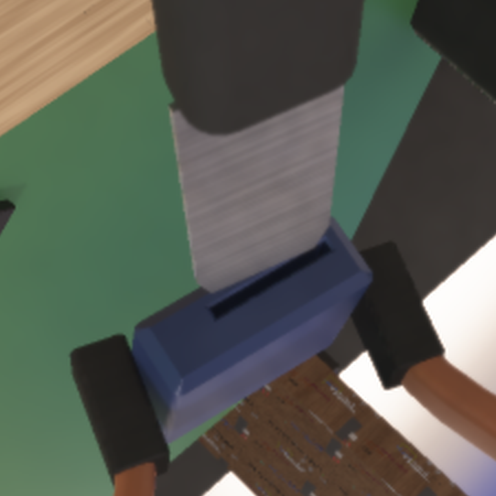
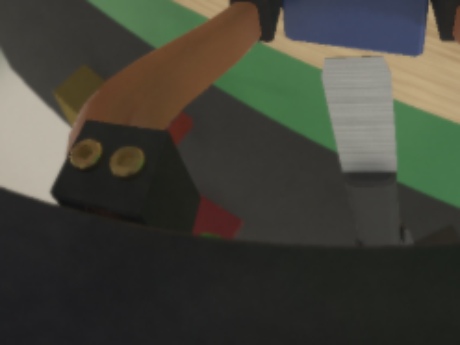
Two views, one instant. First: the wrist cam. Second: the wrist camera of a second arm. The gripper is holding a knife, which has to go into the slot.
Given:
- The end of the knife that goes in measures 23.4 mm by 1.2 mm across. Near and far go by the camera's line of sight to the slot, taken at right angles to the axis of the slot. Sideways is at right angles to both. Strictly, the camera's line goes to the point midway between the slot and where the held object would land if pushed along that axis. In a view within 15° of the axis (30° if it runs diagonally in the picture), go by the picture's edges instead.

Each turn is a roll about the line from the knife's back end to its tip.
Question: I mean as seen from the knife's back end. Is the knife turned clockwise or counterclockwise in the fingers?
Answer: Counterclockwise
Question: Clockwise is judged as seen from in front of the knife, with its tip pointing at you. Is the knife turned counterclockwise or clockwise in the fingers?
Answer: Clockwise
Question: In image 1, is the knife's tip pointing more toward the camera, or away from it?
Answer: Away
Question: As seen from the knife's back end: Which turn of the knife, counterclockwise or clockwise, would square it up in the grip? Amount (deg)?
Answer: Clockwise, 25°
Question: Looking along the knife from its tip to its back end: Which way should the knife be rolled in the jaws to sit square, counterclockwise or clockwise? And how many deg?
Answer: Counterclockwise, 25°
